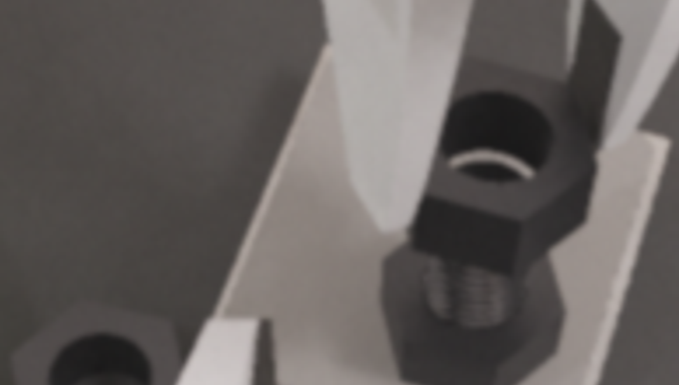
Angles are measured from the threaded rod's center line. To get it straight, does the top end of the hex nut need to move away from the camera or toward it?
Toward

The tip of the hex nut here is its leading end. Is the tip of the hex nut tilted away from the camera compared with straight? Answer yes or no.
no
